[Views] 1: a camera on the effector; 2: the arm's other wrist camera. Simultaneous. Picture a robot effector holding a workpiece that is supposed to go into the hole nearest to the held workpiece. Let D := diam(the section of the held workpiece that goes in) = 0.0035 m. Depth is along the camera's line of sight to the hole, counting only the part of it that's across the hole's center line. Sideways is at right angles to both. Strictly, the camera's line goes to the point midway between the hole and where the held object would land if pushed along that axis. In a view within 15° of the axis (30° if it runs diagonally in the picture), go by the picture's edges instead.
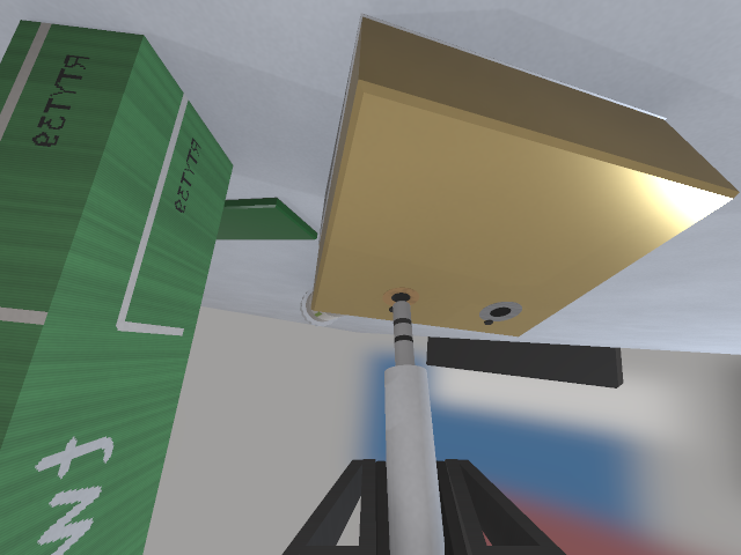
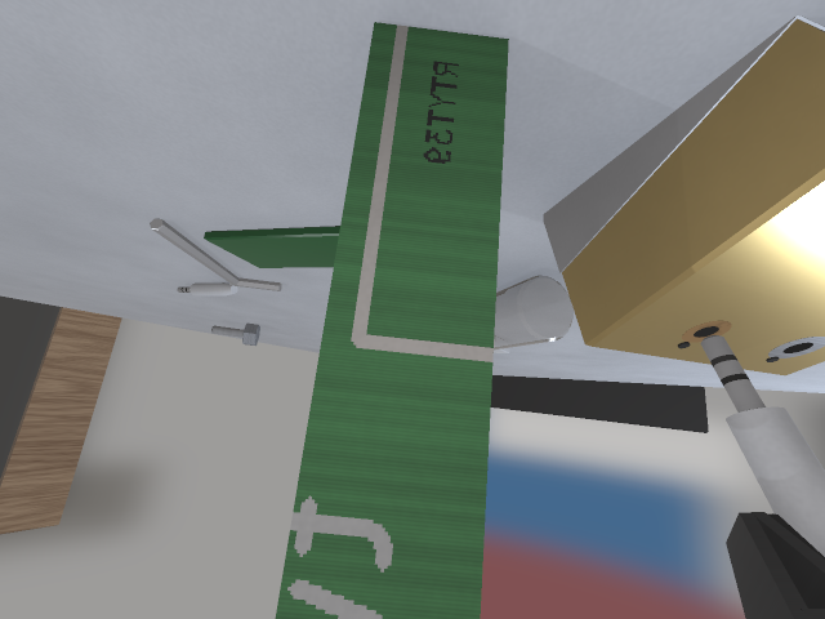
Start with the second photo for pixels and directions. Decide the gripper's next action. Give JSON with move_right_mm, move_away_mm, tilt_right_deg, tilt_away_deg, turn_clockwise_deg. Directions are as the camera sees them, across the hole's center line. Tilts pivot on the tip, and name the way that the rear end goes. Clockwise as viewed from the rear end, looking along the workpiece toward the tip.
{"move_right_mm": -0.1, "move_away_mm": 0.1, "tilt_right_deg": 0, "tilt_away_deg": 0, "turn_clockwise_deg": 0}
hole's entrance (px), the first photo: (400, 297)
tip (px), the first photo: (401, 303)
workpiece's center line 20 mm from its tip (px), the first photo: (407, 408)
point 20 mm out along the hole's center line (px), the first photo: (406, 399)
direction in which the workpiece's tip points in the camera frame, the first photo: [0.00, -0.82, 0.58]
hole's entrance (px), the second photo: (706, 331)
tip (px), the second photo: (710, 338)
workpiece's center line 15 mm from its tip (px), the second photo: (758, 421)
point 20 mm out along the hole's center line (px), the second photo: (770, 445)
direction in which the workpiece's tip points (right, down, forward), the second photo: [0.00, -0.82, 0.58]
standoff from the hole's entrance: 2 mm
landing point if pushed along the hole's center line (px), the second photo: (706, 331)
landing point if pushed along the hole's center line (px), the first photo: (400, 297)
